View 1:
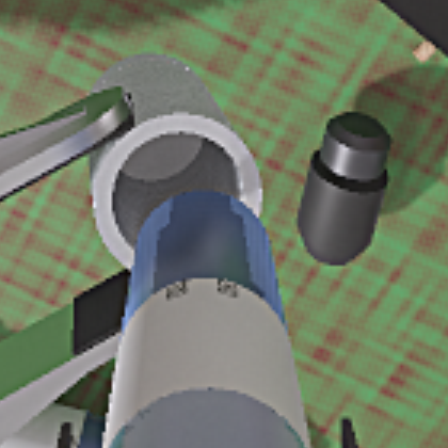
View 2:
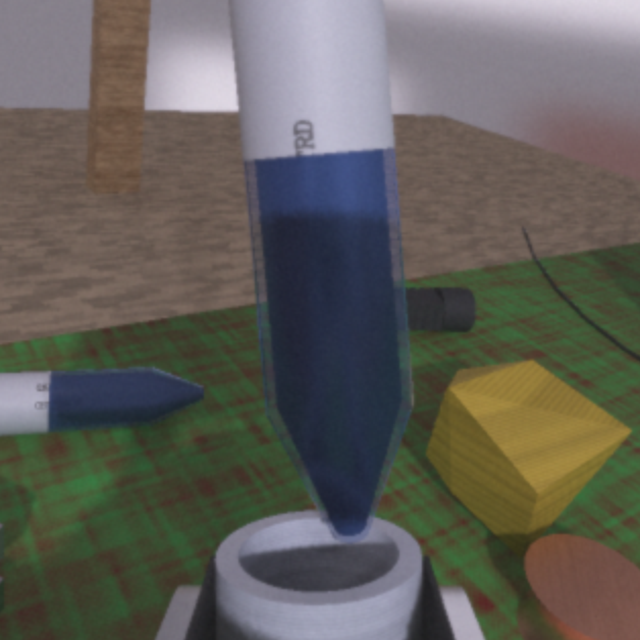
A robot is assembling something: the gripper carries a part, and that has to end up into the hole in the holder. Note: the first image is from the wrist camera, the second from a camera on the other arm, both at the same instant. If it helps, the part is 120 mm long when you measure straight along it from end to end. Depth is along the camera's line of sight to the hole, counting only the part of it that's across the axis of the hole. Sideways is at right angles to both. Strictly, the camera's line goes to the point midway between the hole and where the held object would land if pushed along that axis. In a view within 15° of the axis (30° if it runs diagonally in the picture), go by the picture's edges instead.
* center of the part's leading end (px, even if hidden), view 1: (202, 219)
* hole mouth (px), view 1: (178, 198)
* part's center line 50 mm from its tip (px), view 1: (204, 335)
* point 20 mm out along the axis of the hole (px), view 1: (192, 235)
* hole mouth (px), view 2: (318, 550)
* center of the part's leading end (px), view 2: (350, 532)
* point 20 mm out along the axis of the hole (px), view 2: (316, 419)
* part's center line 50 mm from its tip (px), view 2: (324, 217)
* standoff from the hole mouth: 2 mm
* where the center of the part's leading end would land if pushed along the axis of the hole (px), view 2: (350, 544)
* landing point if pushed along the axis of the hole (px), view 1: (201, 215)

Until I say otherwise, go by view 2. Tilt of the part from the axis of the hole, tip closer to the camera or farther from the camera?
farther

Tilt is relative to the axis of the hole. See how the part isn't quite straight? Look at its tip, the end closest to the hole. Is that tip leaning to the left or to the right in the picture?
Right

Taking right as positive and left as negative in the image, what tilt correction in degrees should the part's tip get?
-4°

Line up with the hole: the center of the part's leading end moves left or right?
left

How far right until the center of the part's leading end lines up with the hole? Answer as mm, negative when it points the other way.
-5

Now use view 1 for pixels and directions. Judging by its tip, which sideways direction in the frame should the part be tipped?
Left

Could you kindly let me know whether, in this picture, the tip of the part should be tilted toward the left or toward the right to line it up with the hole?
The tip should be tilted toward the left.
